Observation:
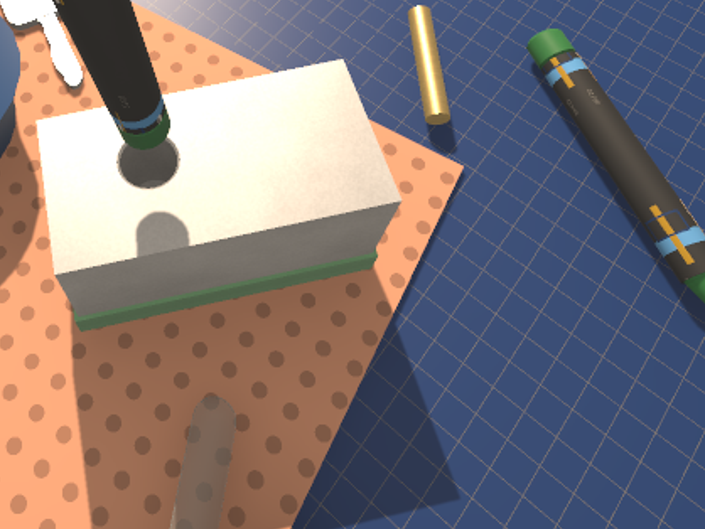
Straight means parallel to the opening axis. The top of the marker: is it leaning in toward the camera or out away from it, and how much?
In toward the camera, 5 degrees
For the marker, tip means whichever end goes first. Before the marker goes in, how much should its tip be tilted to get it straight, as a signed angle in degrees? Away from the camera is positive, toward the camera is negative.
-5°
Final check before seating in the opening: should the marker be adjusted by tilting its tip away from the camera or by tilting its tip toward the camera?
It should be adjusted by tilting its tip 5° toward the camera.
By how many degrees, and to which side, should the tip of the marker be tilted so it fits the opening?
6° to the left
